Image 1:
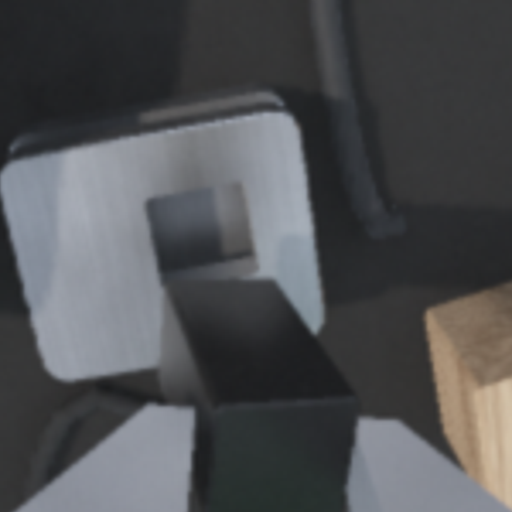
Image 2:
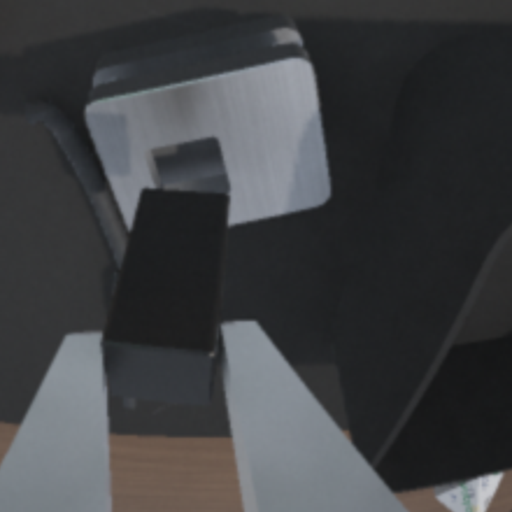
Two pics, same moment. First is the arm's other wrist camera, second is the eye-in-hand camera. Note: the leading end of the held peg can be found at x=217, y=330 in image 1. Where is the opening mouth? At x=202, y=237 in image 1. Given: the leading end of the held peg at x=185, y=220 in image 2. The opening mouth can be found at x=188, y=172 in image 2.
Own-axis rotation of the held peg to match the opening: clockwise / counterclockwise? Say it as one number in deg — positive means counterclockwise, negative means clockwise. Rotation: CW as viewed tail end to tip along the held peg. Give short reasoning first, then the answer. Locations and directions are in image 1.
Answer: Across its tip, its midline runs from x=163, y=331 to x=269, y=328
Matched to the opening, that would run from x=164, y=342 to x=268, y=317
So it's rolled about 13° clockwise
=> 13

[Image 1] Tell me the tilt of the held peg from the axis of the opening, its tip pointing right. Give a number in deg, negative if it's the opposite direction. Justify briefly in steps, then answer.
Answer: Tip at x=217, y=330
30 mm back along its center line: x=267, y=434
If it were straight, that would be at x=238, y=442
The difference has a component of 30.2 px right
At about 8.23 px/mm, that's 30.2 / 8.23 = 3.7 mm
Its tail end leans asin(3.7 / 30) = 7° that way, so its tip points left
=> -7

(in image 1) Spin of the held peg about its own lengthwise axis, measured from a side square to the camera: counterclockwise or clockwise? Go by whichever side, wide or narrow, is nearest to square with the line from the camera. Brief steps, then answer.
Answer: Across its tip, its midline runs from x=163, y=331 to x=269, y=328
Square to the camera, that would run from x=168, y=353 to x=265, y=307
So it's rolled about 27° clockwise
=> Clockwise

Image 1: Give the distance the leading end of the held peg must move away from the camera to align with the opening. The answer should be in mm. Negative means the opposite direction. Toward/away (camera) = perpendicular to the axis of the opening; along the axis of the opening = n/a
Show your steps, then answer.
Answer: Image 1: tip at x=217, y=330, opening at x=202, y=237
Image 2: tip at x=185, y=220, opening at x=188, y=172
Let g be the gap along the axis, d the offset away from image 1's camera, and s the offset to the right in image 1
s ≈ -0.6 mm
In image 1 it looks 14.3 mm out along the axis: 0.37 g + 0.93 d = 14.3
In image 2 it looks 9.8 mm out along the axis: 0.62 g - 0.76 d + 0.18 s = 9.8
Solving: g = 23.4 mm, d = 6.1 mm
=> -6.1

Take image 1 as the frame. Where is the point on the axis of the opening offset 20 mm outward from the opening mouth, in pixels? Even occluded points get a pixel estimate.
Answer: x=212, y=285

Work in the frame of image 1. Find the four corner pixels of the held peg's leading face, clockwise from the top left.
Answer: x=166, y=281, x=273, y=279, x=264, y=375, x=161, y=379

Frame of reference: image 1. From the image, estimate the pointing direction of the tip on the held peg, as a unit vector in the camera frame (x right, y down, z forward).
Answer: [-0.18, -0.21, 0.96]

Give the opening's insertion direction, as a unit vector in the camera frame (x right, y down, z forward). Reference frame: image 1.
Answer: [-0.06, -0.24, 0.97]

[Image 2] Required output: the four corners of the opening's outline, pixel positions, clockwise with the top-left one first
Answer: x=142, y=150, x=217, y=135, x=232, y=192, x=161, y=205

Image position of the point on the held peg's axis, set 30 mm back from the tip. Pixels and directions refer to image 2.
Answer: x=164, y=342

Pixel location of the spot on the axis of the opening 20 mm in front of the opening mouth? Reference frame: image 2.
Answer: x=189, y=230

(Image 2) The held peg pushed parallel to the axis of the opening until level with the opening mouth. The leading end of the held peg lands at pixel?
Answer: x=184, y=152

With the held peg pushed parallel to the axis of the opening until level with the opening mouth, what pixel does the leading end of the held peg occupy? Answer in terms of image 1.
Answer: x=205, y=269
